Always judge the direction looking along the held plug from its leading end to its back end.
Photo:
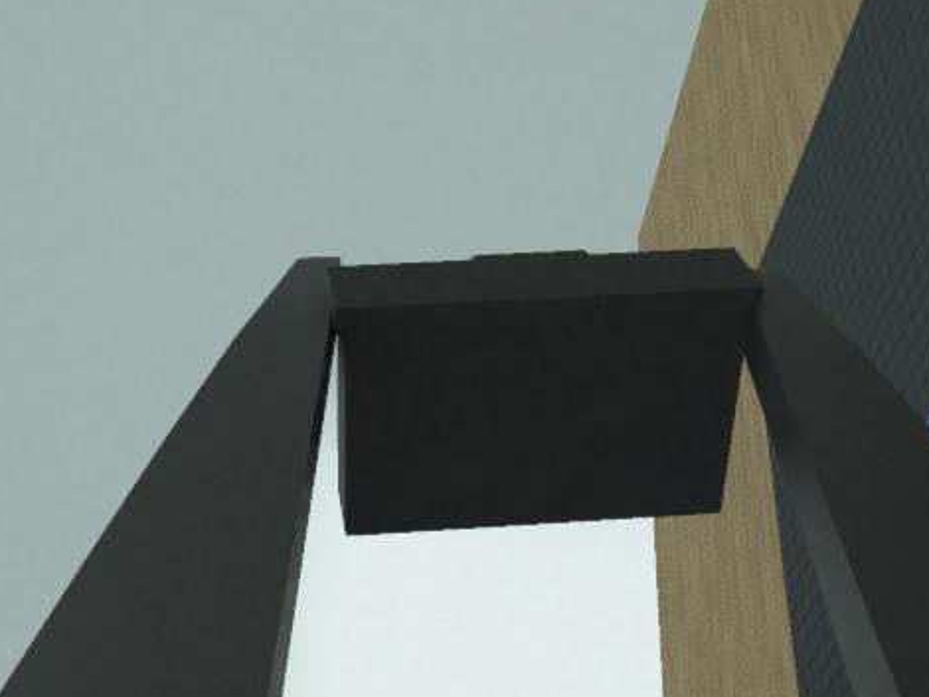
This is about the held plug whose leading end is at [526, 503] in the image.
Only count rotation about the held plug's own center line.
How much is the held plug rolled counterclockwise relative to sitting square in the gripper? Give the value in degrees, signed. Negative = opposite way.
-10
